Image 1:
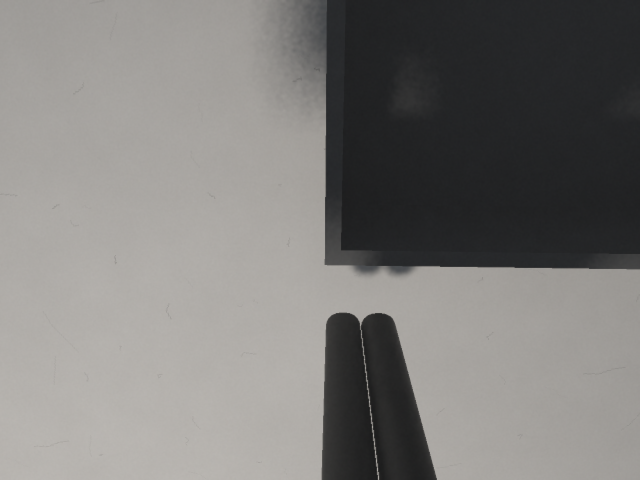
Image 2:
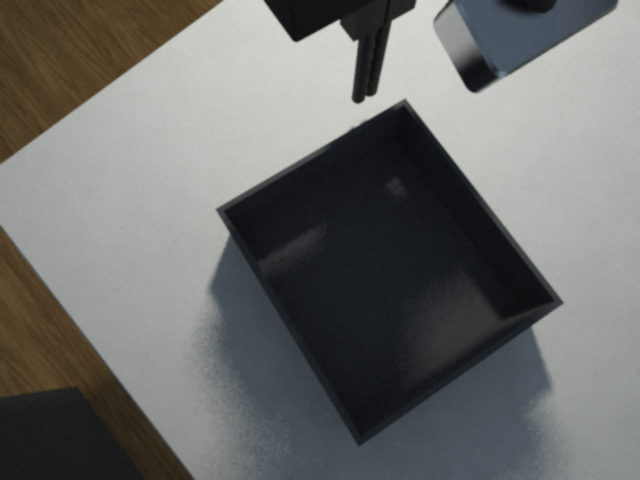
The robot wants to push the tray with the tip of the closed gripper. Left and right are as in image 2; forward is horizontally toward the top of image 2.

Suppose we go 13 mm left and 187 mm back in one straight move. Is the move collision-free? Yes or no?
No
